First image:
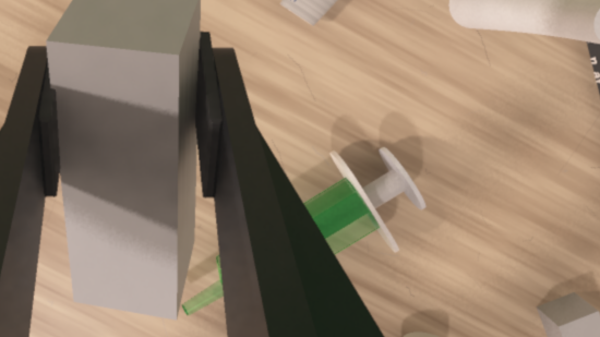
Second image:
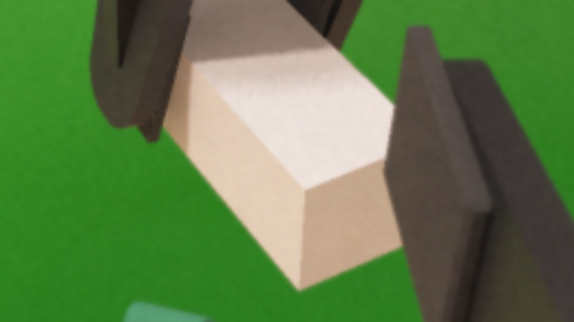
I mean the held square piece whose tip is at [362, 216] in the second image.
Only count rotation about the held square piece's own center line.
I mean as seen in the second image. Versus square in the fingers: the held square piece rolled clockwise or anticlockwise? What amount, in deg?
anticlockwise, 13 degrees
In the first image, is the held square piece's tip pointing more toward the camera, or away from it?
away
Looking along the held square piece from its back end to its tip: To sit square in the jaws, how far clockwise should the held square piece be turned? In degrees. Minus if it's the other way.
-13
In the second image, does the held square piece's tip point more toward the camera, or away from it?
toward
